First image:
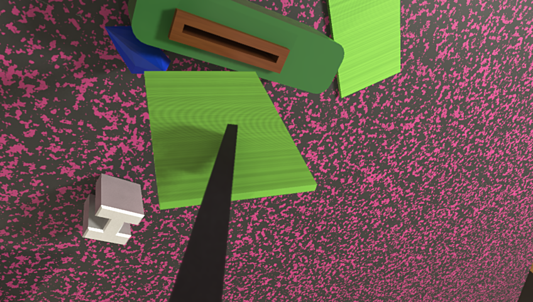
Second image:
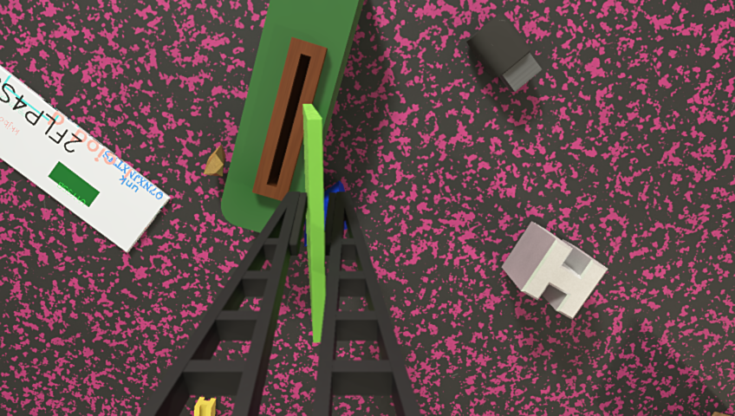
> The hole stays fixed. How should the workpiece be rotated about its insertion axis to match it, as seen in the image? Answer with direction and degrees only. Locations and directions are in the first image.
clockwise 16.7 degrees

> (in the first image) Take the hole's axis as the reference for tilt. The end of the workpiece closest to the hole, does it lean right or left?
It leans right.

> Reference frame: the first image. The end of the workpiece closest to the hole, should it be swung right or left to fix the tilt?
It should be swung left.

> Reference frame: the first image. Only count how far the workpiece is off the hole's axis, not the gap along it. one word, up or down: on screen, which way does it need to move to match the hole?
up

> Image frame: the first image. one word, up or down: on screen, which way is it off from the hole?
down

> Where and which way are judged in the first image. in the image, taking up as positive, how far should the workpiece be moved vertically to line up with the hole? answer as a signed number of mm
+8.2 mm

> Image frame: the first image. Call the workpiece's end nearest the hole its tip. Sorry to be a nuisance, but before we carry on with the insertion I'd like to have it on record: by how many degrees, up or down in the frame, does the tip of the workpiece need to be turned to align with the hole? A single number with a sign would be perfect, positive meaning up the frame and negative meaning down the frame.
-7.6°

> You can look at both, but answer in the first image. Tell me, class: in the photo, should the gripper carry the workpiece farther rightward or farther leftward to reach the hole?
It should carry it farther rightward.
